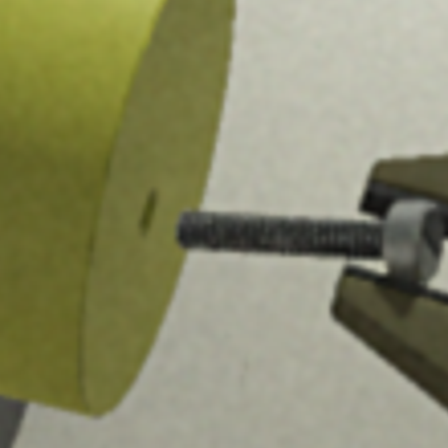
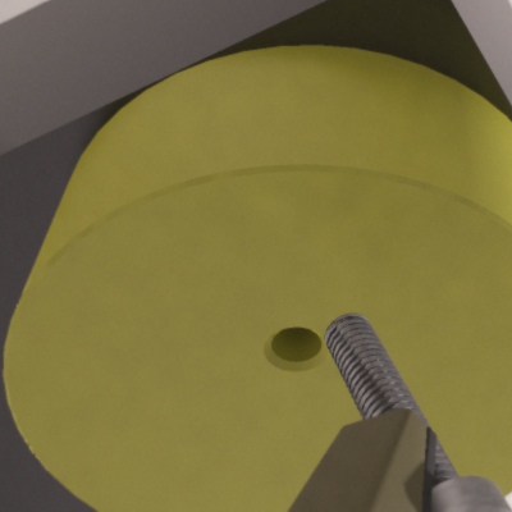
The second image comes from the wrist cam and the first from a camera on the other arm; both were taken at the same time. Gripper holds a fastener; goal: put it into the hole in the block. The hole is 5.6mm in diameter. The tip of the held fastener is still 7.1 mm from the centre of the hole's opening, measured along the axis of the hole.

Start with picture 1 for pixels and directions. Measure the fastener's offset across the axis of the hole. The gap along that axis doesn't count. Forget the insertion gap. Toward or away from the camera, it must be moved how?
Away from the camera
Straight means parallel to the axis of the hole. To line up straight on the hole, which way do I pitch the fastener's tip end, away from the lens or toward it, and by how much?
Toward the lens, 19°
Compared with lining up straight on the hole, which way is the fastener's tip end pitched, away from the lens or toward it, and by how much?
Away from the lens, 19°
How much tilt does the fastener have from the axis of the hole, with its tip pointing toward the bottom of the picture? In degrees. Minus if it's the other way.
9
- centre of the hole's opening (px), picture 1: (148, 213)
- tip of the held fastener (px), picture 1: (184, 229)
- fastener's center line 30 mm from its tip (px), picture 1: (413, 242)
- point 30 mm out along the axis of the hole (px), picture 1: (374, 268)
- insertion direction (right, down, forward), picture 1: [-0.97, -0.23, 0.07]
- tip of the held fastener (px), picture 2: (347, 332)
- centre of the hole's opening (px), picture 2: (296, 349)
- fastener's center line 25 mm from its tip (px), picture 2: (436, 497)
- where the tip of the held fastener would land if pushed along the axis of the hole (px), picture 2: (348, 285)
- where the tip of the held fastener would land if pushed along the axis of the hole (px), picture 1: (128, 216)
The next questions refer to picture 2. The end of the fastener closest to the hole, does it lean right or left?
It leans left.
